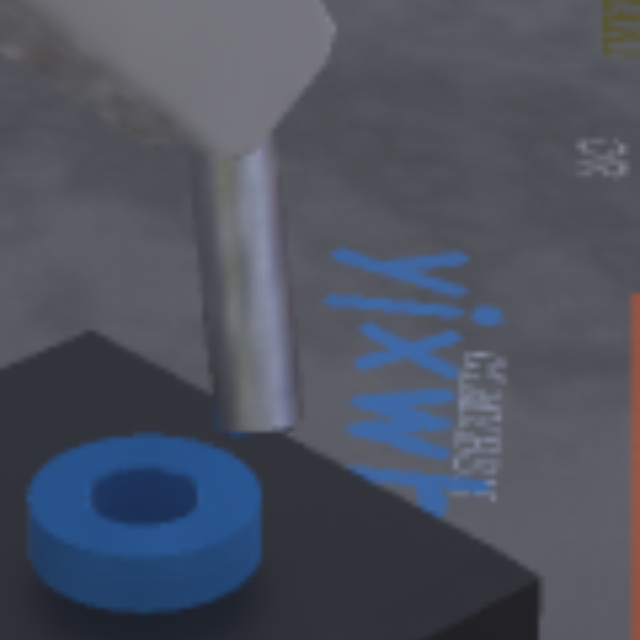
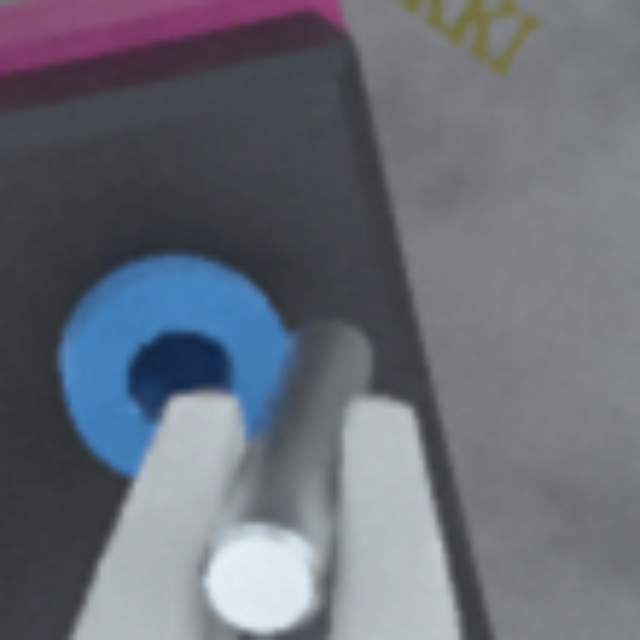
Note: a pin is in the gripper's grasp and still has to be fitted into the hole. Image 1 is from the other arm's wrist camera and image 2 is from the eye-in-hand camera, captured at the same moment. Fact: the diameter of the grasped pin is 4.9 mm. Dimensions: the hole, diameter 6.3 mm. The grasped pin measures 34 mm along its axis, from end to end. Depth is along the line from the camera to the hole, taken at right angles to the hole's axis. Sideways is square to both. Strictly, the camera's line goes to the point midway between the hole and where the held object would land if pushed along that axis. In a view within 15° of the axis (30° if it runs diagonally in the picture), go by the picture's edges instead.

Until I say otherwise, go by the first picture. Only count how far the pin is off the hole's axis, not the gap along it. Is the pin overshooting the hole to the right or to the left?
right
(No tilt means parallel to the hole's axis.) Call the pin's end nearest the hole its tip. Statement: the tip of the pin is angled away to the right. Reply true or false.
true
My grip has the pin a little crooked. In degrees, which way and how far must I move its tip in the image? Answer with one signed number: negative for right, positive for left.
5°
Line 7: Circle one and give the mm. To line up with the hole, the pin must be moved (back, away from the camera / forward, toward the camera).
Back, away from the camera, 4.7 mm
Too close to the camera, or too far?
Too close.
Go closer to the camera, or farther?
Farther.
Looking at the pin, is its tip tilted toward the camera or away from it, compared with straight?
toward
